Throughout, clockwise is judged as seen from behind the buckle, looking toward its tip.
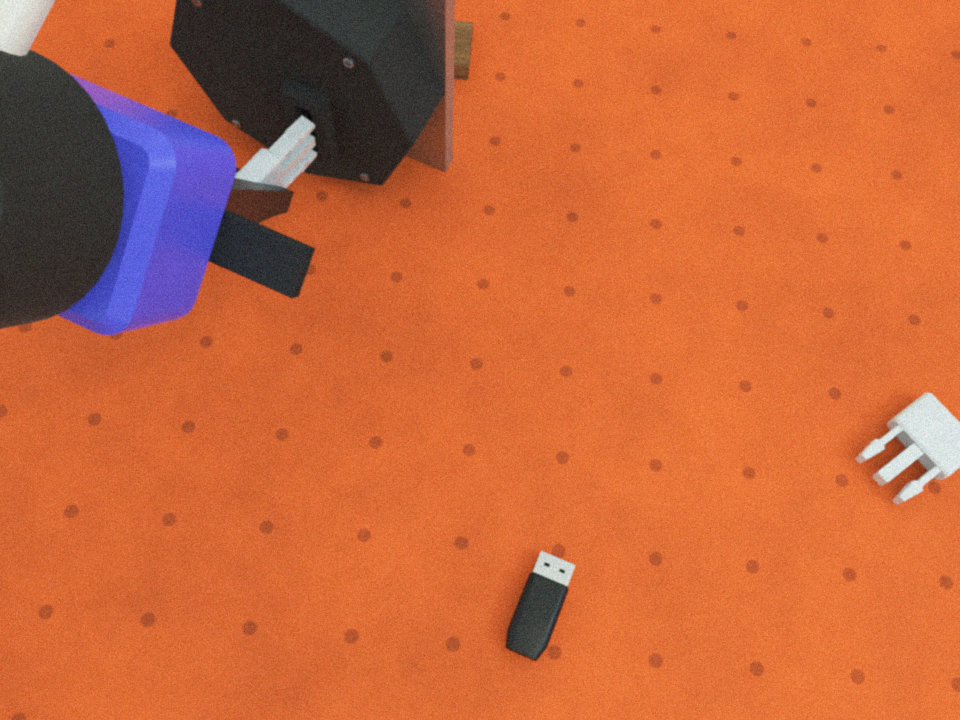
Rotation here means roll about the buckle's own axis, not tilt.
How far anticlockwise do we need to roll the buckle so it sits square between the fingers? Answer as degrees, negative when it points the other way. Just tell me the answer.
7
